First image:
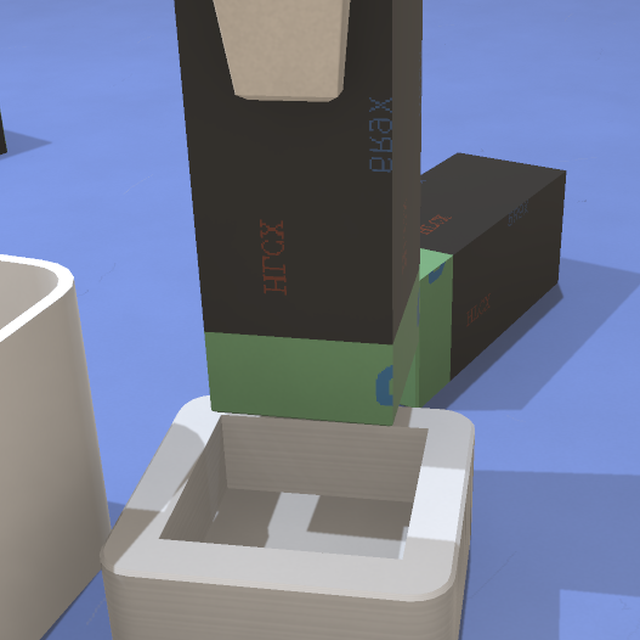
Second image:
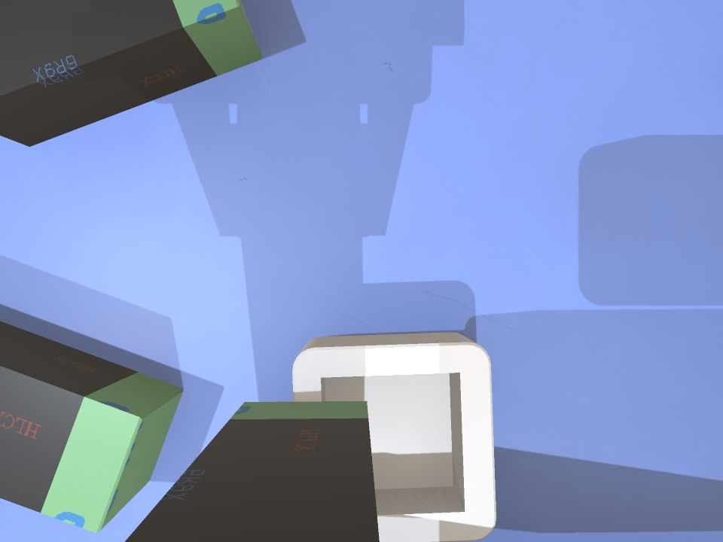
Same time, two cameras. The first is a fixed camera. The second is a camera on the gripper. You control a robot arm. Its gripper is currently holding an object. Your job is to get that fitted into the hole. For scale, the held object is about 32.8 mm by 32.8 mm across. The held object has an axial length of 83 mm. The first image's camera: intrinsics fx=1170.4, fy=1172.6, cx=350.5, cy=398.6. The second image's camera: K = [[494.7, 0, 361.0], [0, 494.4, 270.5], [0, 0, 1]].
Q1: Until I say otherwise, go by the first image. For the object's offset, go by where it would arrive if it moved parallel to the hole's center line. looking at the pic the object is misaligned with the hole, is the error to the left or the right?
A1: to the right
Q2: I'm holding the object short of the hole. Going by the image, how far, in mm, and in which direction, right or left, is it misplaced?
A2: 4 mm, right
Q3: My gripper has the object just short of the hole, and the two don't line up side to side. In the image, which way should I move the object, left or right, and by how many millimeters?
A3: Left, 4 mm
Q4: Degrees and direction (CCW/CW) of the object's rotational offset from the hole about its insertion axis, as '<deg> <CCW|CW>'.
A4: 2 CW
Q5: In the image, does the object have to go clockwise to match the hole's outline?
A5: No.
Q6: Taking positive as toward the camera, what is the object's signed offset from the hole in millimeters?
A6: -24 mm
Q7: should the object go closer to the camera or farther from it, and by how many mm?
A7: closer to the camera, 24 mm
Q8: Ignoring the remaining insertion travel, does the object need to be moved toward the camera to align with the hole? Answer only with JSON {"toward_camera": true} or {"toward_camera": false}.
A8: {"toward_camera": true}
